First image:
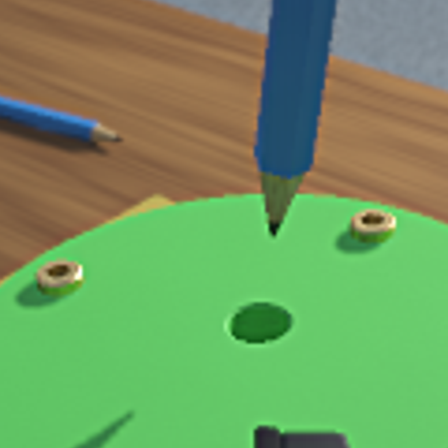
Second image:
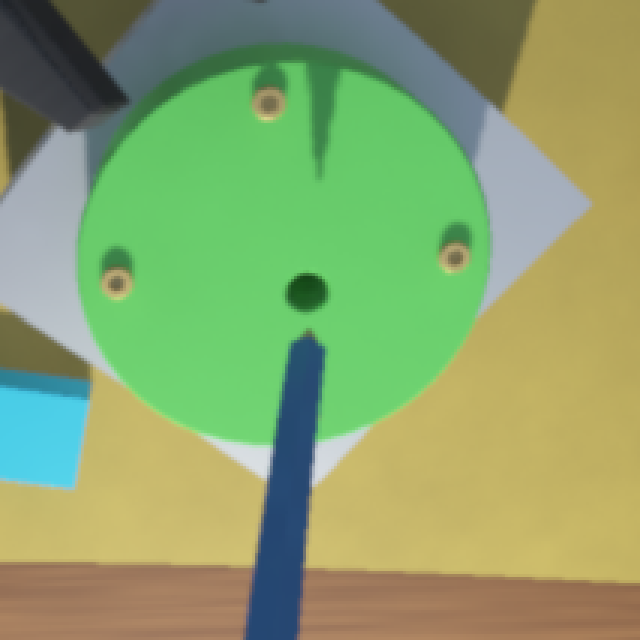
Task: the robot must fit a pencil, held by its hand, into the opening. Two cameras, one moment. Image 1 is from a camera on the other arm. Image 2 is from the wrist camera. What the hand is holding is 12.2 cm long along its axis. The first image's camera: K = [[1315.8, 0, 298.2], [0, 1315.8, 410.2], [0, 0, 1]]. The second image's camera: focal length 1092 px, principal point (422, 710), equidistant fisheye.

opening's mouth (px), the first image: (258, 322)
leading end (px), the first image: (273, 235)
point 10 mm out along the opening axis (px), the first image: (254, 256)
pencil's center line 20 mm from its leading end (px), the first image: (292, 90)
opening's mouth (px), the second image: (307, 292)
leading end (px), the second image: (309, 329)
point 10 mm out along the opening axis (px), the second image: (312, 309)
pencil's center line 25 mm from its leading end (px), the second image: (301, 390)
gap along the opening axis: 11.7 mm
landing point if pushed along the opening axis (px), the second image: (303, 307)
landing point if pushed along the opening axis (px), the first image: (277, 311)

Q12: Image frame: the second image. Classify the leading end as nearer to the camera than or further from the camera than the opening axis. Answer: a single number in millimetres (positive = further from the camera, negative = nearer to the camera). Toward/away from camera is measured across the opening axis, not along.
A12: 2.9

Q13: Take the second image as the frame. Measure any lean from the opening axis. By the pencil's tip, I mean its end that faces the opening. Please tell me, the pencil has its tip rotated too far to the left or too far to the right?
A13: Too far to the right.

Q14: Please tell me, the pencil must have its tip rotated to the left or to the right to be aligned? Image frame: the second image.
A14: To the left.

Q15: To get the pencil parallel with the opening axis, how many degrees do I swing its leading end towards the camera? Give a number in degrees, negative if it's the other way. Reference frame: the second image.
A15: -1
